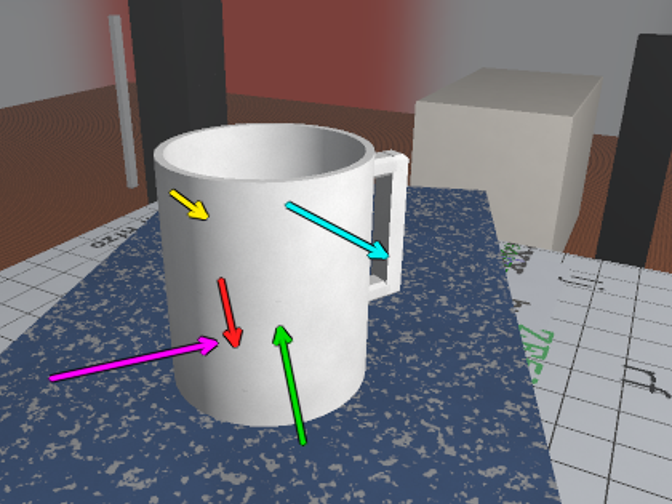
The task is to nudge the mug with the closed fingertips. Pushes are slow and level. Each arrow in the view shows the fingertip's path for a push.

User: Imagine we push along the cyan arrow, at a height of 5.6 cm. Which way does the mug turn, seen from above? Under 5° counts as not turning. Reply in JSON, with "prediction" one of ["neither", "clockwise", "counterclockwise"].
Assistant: {"prediction": "clockwise"}
